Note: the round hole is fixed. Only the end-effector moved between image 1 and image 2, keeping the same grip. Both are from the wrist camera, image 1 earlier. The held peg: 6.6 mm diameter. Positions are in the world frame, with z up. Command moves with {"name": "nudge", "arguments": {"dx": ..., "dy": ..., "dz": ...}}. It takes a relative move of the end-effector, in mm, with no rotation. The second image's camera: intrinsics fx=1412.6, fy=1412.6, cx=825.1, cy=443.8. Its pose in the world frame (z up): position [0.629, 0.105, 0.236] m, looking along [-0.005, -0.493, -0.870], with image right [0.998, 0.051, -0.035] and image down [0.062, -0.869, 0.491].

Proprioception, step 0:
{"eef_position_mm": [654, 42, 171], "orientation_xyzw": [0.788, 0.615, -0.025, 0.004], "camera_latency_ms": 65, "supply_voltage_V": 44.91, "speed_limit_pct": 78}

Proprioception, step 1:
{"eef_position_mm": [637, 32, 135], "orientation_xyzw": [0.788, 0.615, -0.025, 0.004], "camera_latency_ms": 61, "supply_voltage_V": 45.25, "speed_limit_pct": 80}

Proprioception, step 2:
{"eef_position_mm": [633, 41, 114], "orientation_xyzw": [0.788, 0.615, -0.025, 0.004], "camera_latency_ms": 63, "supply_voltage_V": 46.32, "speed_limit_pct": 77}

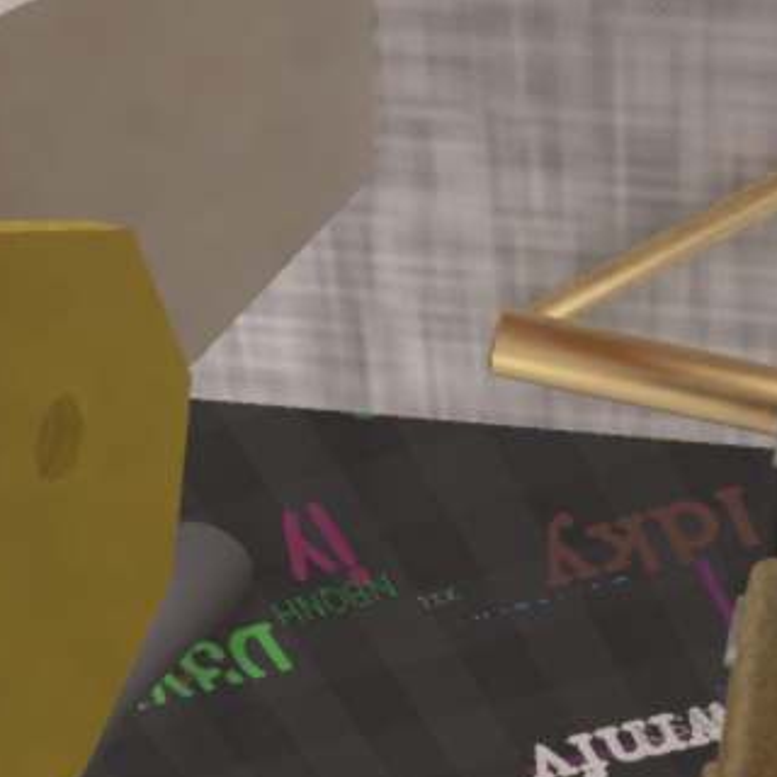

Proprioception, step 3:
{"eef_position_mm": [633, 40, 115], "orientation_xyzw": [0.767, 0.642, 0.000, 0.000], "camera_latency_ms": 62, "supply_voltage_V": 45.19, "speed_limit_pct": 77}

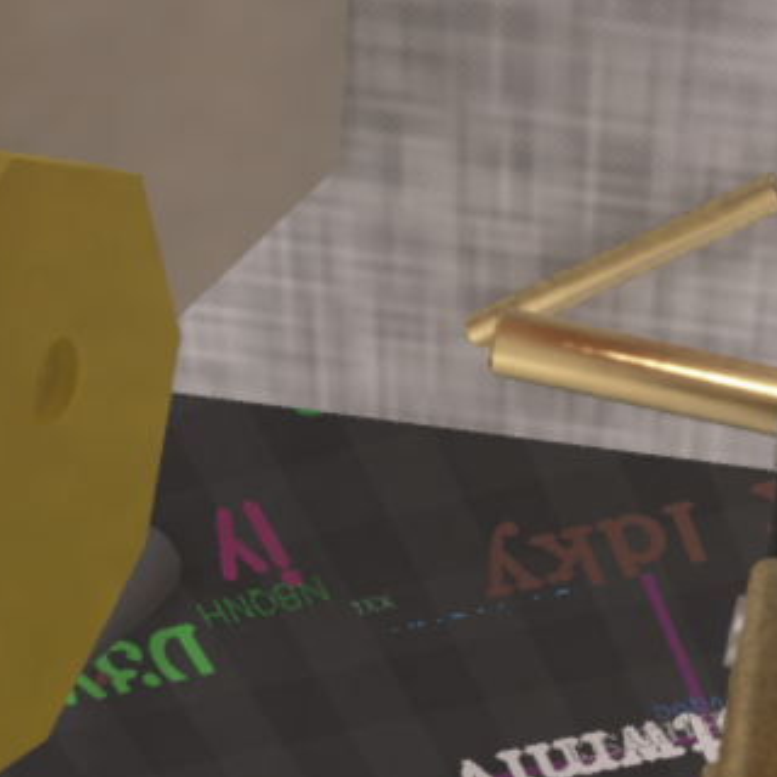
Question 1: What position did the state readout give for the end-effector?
[633, 40, 115]
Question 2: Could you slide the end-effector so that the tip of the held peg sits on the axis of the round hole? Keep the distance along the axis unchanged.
{"name": "nudge", "arguments": {"dx": 0, "dy": -1, "dz": 21}}
